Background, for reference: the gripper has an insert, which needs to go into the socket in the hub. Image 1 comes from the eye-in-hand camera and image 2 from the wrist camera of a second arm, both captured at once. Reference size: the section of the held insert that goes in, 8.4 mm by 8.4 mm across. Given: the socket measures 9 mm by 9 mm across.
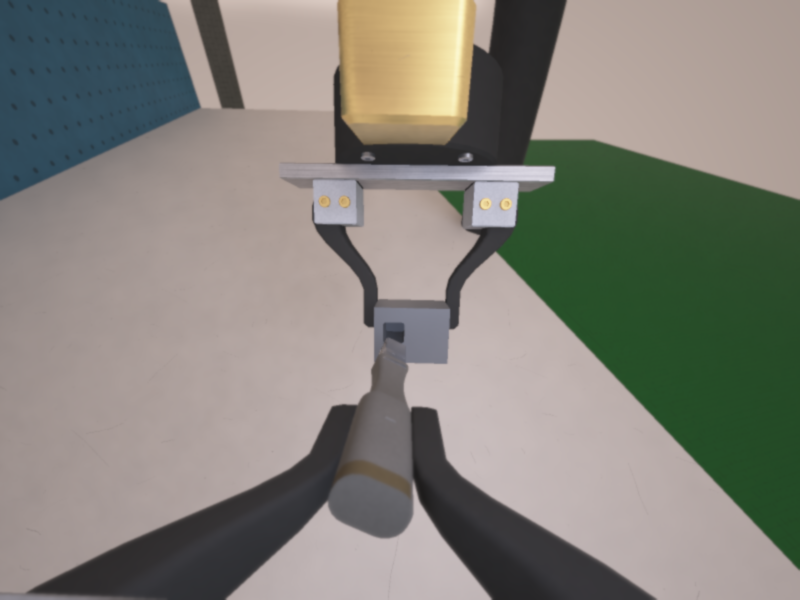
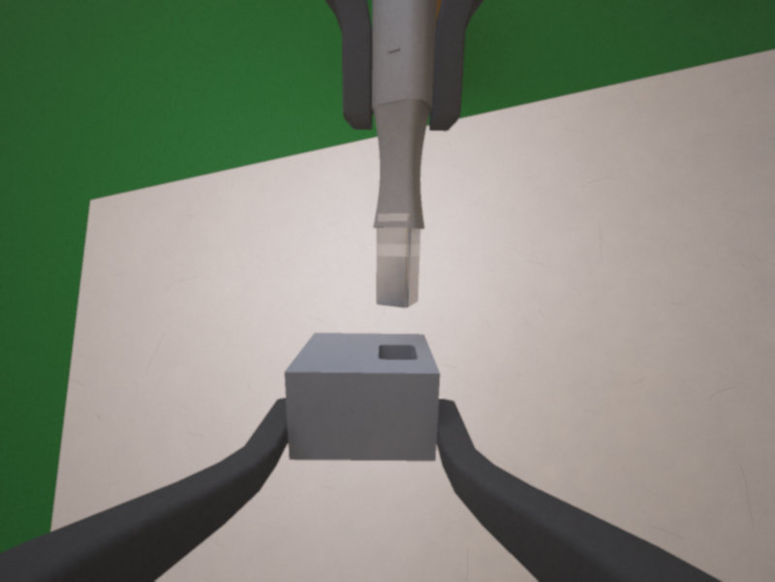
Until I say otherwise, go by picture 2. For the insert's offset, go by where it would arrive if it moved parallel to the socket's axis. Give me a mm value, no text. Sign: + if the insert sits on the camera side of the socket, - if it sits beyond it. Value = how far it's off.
-4
